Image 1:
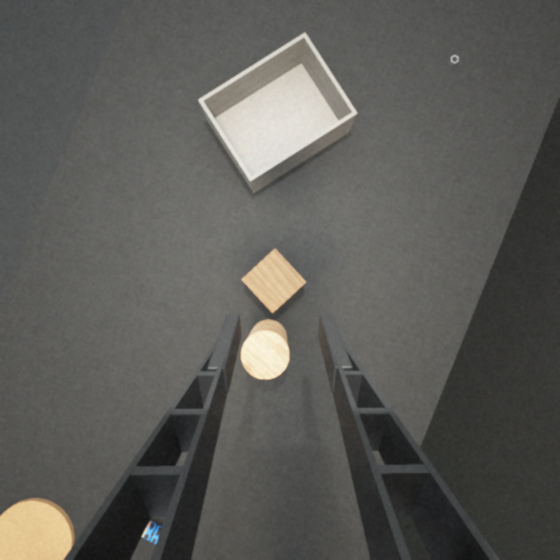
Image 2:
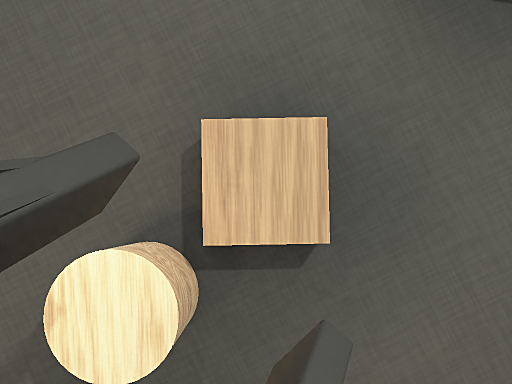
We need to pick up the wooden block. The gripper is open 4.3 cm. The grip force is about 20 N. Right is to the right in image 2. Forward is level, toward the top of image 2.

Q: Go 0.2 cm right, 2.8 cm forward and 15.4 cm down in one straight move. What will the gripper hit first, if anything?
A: The wooden block
